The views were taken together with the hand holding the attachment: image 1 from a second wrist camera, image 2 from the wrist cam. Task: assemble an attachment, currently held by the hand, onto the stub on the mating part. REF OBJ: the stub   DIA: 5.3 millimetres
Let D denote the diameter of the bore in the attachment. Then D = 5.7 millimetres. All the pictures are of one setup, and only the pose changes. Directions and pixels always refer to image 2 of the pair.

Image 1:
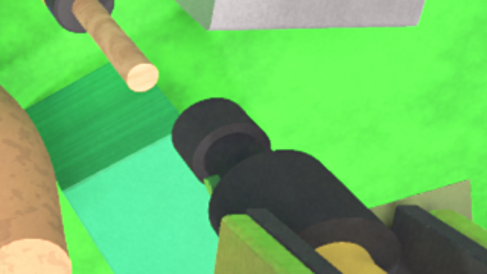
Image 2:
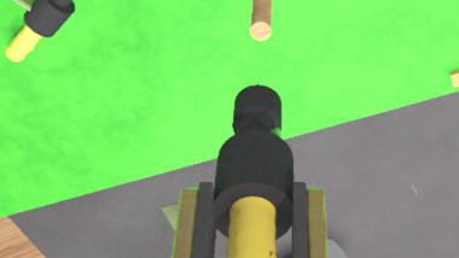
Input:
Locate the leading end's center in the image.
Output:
(258, 103)
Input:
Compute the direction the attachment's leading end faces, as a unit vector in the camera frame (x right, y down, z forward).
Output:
[0.00, -0.51, 0.86]

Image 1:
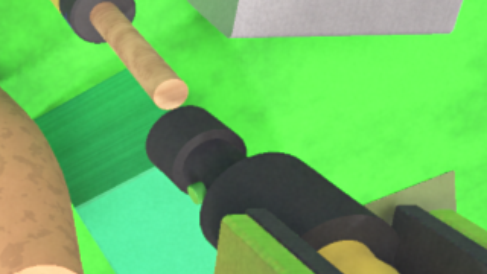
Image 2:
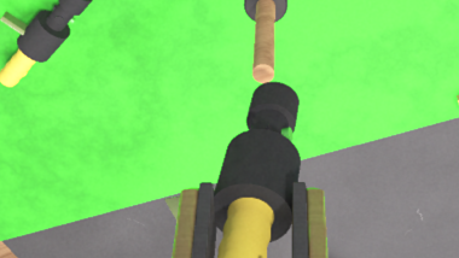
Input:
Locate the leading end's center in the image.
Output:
(275, 100)
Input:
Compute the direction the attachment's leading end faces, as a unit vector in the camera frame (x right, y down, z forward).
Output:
[0.12, -0.53, 0.84]

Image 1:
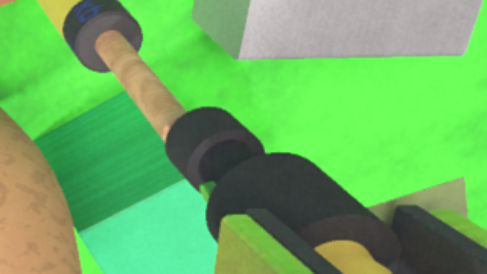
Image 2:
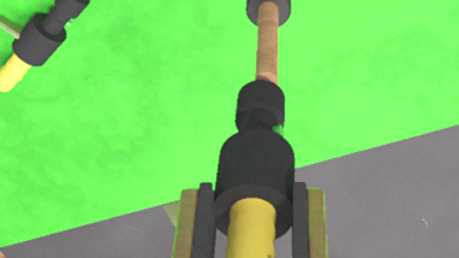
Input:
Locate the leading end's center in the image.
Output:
(261, 98)
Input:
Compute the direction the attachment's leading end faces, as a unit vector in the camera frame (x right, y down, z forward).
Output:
[0.02, -0.55, 0.84]
